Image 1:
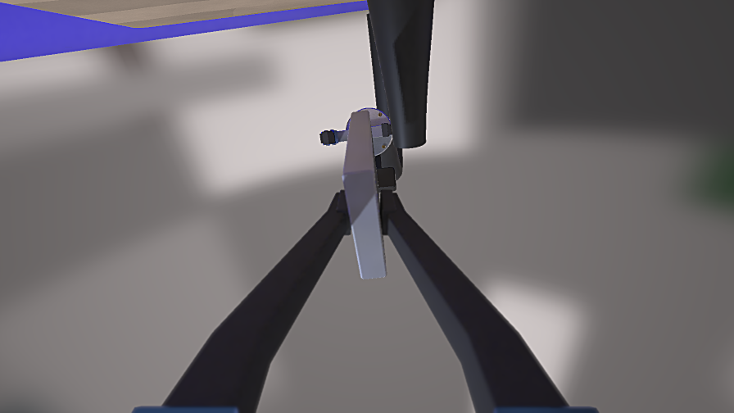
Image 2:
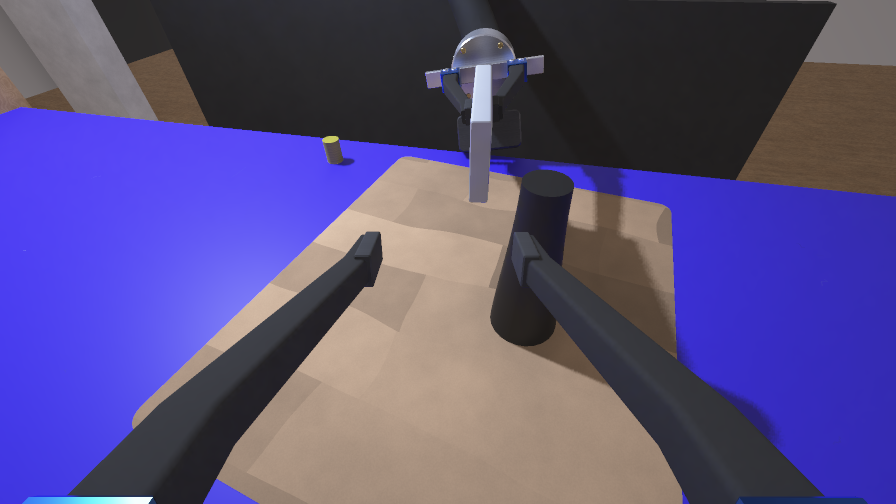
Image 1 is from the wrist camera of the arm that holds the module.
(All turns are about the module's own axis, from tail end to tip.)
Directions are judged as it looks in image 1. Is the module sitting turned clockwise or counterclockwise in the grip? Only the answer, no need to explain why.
Counterclockwise
